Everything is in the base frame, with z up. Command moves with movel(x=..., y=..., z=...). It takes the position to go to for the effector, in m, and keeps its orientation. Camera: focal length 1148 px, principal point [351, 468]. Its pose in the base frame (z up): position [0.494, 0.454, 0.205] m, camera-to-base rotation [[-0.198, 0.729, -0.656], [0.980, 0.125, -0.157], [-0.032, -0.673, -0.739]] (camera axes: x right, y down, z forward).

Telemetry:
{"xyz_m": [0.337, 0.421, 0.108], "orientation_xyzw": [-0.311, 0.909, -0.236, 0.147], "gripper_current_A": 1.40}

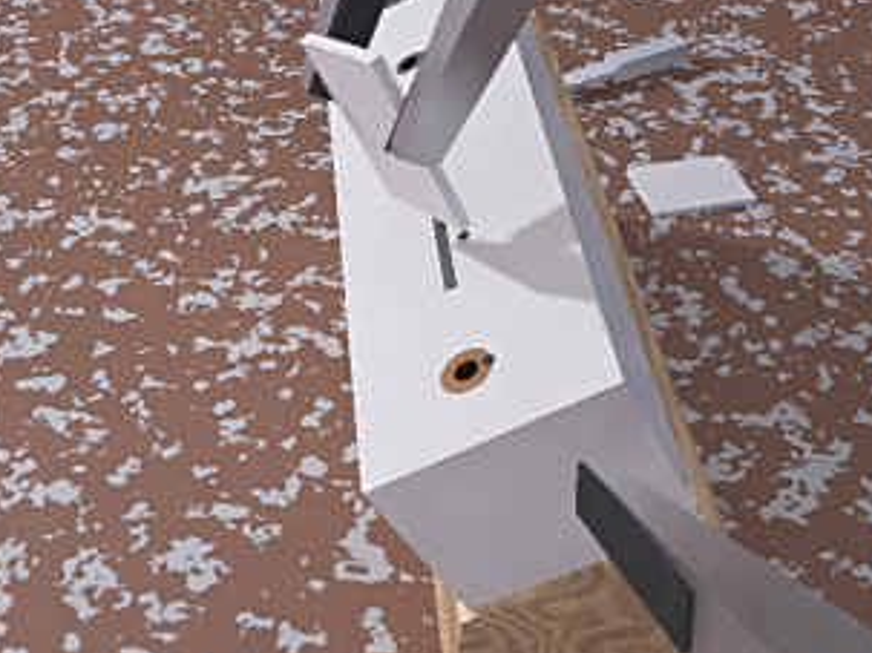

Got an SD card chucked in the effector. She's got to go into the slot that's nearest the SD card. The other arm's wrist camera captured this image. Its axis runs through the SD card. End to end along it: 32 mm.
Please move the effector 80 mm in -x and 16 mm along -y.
movel(x=0.257, y=0.405, z=0.108)
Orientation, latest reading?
[-0.311, 0.909, -0.236, 0.147]
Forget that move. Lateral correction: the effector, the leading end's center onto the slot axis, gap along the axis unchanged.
movel(x=0.333, y=0.418, z=0.107)
